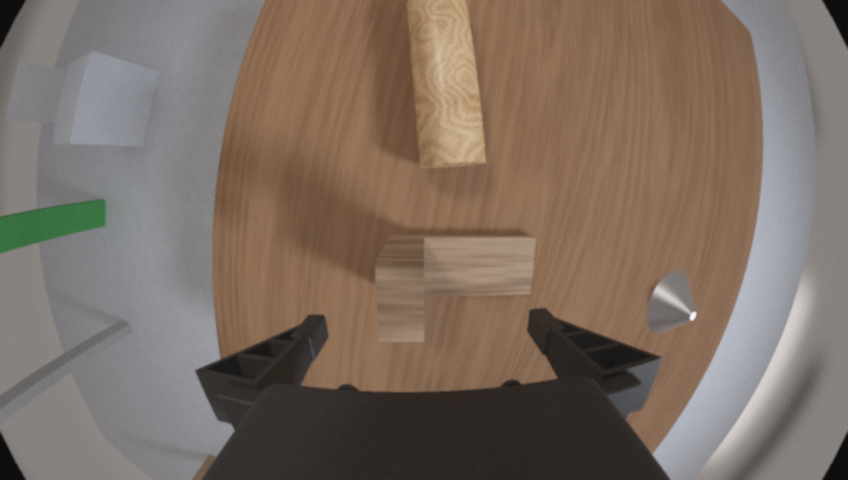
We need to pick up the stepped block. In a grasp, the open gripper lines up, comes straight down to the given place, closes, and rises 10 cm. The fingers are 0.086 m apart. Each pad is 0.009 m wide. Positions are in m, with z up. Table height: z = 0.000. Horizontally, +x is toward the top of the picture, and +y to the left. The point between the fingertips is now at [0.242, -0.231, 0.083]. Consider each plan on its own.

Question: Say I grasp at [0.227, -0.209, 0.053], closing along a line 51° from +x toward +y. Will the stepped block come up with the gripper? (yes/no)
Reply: no

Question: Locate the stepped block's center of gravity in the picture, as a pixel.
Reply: [431, 275]

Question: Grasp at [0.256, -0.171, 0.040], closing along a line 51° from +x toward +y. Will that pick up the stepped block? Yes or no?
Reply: No

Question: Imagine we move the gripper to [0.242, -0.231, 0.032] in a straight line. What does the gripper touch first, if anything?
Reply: Nothing

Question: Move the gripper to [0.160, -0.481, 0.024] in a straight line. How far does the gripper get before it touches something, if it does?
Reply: All the way

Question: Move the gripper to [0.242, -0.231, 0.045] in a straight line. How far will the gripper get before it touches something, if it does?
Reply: All the way
